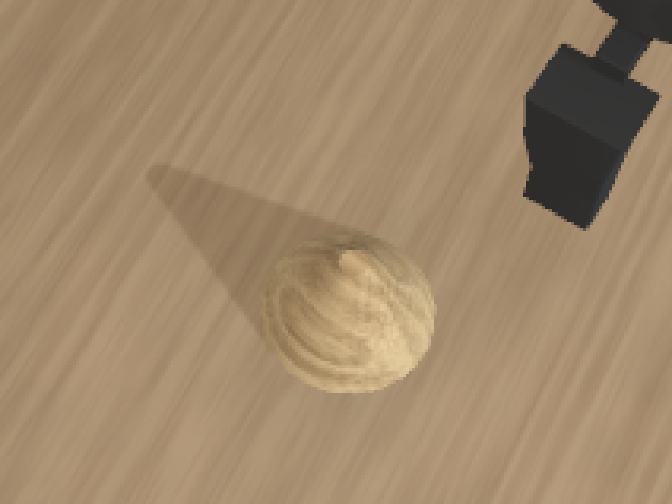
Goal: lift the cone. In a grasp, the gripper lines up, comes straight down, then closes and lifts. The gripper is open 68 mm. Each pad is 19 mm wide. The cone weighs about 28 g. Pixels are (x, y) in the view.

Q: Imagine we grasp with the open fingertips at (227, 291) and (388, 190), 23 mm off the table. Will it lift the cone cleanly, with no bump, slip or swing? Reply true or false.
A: false
